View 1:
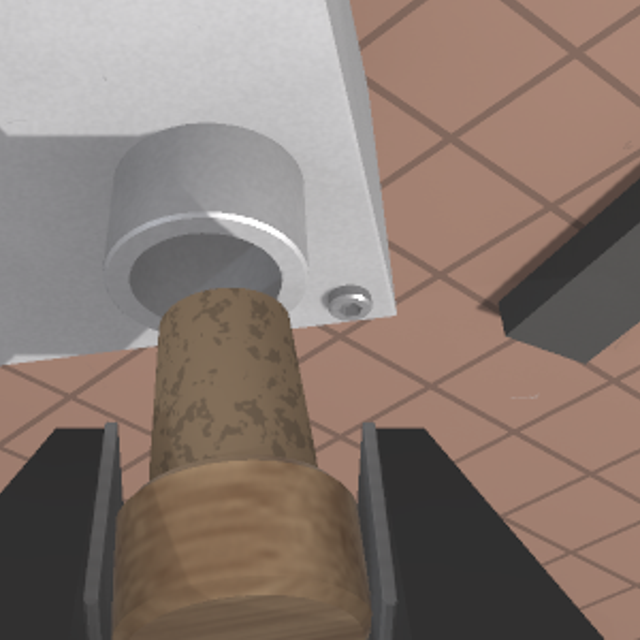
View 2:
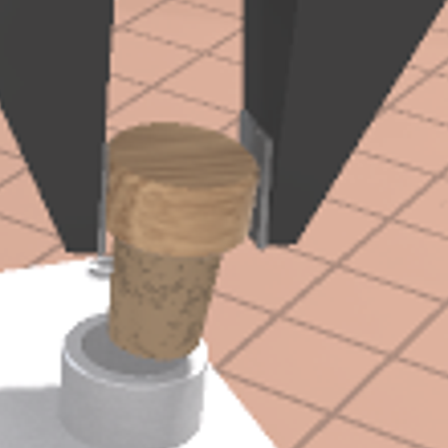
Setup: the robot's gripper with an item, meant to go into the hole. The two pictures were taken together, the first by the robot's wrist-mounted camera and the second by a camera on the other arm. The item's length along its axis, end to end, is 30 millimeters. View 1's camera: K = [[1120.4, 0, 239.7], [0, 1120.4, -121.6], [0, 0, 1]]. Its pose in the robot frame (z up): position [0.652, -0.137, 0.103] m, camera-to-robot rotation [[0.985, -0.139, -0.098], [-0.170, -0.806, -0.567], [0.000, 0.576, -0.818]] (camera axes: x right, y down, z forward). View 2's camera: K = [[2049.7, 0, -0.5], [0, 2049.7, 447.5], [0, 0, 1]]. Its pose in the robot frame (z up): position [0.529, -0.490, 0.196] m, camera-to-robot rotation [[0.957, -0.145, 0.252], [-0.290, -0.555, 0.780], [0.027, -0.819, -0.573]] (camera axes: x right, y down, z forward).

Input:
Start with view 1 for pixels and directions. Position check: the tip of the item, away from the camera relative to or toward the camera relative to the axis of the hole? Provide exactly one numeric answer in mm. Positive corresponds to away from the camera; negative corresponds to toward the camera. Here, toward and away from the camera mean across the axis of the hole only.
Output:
2.7
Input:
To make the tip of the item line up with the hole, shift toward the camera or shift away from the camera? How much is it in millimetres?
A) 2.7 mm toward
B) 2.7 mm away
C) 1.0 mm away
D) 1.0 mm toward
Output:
A
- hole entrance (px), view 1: x=205, y=281
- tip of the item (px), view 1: x=224, y=327
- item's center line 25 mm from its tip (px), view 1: x=240, y=580
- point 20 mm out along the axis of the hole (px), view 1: x=200, y=466
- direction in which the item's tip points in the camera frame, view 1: [-0.07, -0.58, 0.81]
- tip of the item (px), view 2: x=153, y=334
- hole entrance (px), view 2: x=135, y=346
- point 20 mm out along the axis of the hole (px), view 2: x=144, y=232
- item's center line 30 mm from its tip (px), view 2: x=182, y=157
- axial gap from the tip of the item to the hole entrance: 3.7 mm
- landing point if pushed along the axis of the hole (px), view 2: x=151, y=355
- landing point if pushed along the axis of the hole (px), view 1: x=225, y=296
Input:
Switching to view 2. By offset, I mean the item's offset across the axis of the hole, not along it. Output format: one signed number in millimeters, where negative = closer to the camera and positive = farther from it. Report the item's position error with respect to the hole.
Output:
-2.2
